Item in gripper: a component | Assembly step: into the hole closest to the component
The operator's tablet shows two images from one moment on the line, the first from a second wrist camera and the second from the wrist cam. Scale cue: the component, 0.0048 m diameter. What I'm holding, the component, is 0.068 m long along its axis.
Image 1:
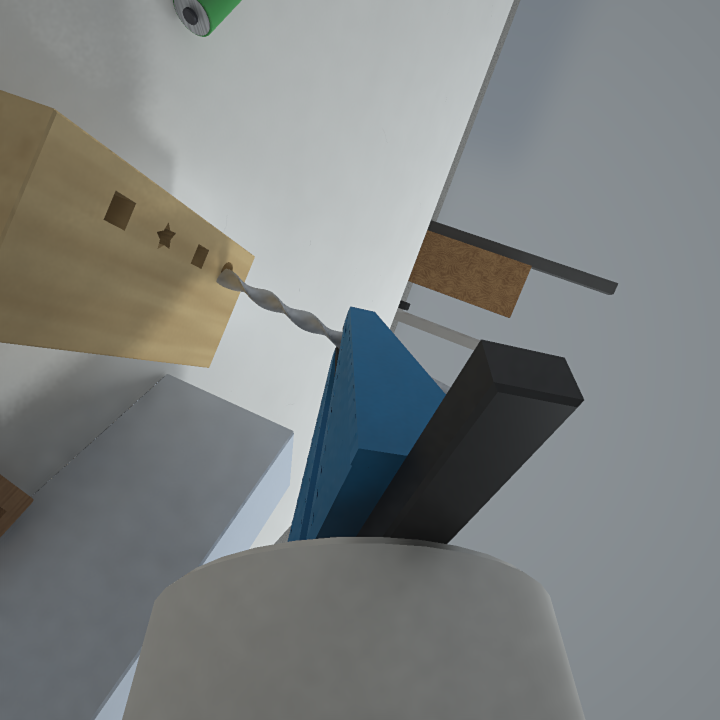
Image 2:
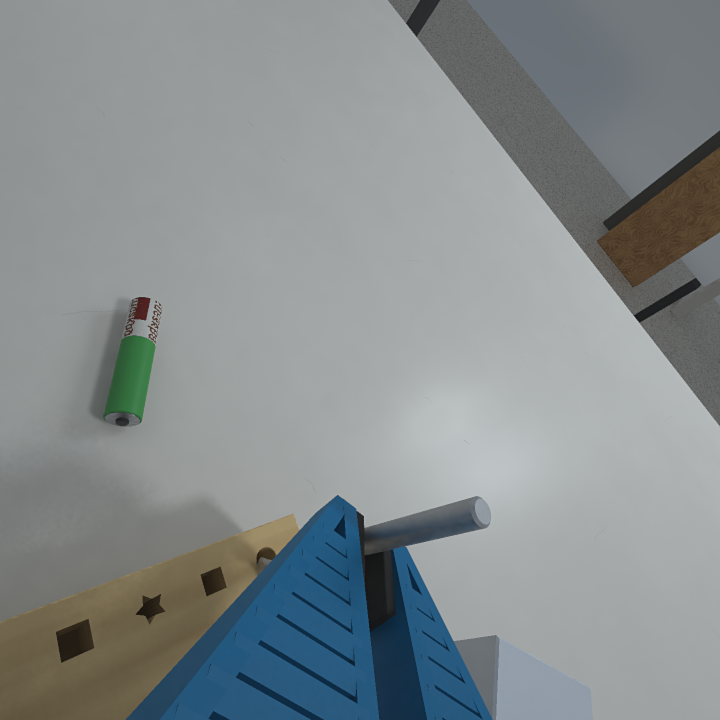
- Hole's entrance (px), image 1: [226, 272]
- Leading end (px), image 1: [221, 275]
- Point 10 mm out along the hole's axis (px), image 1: [259, 284]
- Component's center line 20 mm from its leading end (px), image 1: [287, 310]
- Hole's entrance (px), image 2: [266, 558]
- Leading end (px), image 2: [260, 568]
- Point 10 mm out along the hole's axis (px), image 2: [283, 549]
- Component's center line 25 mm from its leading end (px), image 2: [319, 553]
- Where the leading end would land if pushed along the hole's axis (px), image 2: [260, 568]
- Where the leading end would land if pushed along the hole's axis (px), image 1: [220, 275]
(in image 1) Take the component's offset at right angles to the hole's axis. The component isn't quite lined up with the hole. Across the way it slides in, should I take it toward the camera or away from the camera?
away
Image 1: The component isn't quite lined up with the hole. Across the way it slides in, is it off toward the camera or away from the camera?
toward
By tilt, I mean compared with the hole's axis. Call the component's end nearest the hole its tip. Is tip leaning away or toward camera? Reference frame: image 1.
toward
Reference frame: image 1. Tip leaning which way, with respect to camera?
Toward the camera.
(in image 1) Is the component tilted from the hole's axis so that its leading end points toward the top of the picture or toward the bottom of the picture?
Up
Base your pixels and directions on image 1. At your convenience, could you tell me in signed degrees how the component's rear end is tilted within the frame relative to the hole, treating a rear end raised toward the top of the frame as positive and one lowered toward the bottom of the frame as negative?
-6°
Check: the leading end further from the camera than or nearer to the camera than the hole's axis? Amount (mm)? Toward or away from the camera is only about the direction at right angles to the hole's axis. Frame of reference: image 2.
Nearer, 2.5 mm
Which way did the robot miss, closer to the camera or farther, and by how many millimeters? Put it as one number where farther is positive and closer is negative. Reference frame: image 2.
-2.5 mm
